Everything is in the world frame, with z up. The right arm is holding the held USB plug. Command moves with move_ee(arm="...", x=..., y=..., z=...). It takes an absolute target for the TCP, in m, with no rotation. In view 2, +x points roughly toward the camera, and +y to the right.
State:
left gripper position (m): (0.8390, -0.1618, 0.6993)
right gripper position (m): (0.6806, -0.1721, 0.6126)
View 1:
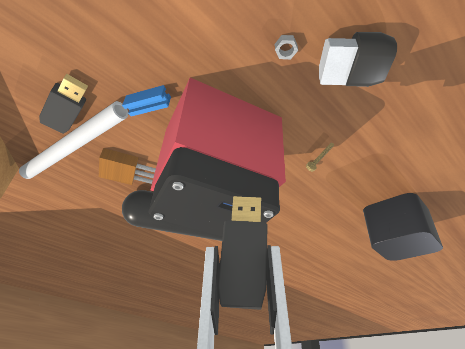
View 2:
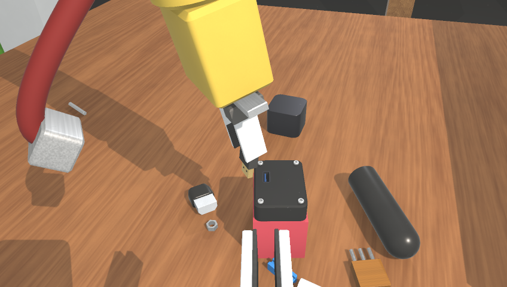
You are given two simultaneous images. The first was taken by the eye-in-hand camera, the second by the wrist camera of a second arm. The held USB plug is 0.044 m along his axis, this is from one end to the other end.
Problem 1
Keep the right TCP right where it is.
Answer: move_ee(arm="right", x=0.6806, y=-0.1721, z=0.6126)
